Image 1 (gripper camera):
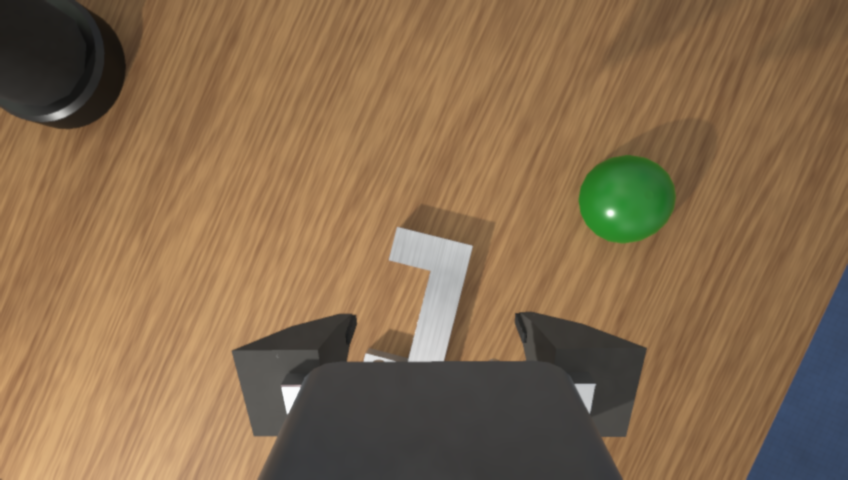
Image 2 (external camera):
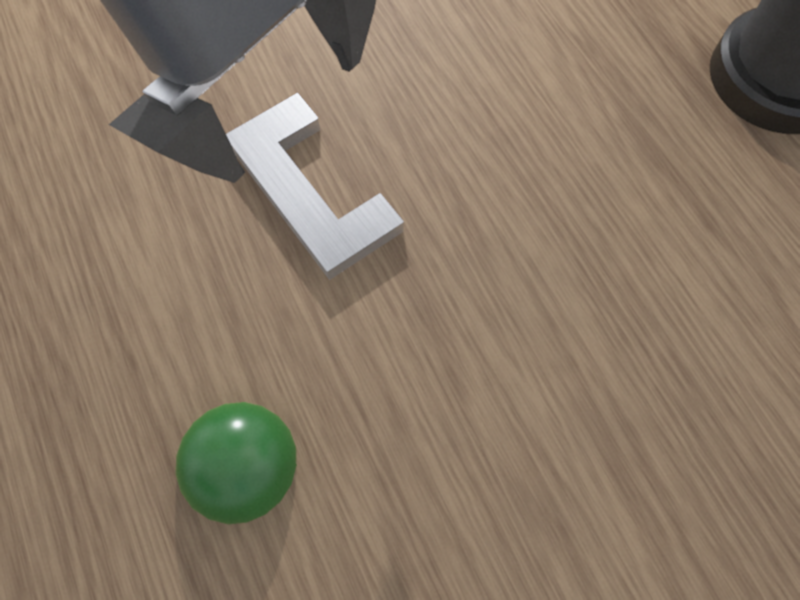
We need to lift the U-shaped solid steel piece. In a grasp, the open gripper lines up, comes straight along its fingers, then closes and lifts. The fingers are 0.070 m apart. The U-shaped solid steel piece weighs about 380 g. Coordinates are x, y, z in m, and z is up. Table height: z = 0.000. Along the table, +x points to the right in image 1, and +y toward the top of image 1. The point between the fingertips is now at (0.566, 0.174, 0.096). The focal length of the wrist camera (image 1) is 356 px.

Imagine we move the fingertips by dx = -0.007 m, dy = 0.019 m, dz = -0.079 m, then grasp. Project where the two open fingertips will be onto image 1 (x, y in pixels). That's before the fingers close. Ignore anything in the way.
(371, 263) and (476, 261)

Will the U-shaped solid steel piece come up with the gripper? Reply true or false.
false

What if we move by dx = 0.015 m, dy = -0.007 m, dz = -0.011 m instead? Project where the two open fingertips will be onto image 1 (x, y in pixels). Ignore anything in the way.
(394, 327) and (542, 326)

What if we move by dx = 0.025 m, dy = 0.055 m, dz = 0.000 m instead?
(413, 194) and (572, 191)
